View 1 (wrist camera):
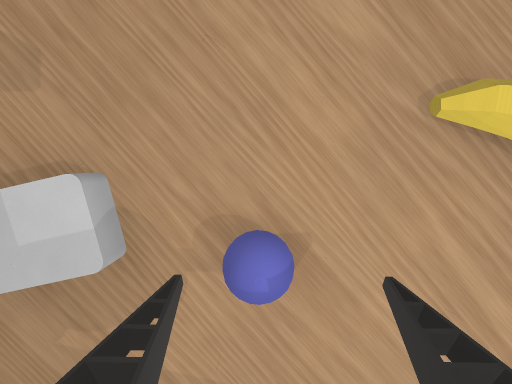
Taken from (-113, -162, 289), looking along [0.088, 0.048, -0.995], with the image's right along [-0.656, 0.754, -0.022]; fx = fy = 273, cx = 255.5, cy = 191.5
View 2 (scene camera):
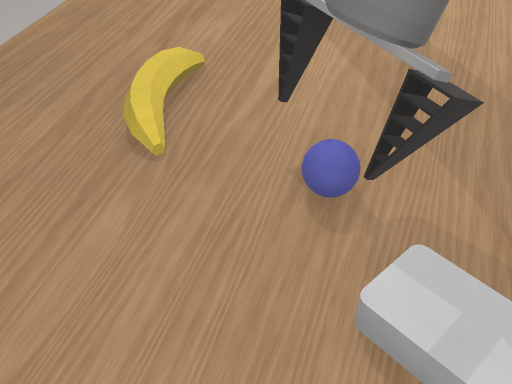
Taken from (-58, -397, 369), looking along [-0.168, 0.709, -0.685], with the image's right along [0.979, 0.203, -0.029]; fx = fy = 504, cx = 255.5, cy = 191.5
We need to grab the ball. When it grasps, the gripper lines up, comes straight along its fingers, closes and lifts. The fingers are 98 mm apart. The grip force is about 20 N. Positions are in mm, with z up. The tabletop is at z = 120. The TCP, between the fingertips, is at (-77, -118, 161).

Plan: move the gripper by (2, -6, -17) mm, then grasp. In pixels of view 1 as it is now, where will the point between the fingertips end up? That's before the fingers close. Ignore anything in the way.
(268, 262)

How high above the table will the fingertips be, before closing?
23 mm

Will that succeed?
Yes

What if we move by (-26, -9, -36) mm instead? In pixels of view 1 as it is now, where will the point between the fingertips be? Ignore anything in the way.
(295, 214)

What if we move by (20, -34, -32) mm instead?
(214, 245)

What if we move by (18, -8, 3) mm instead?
(246, 299)
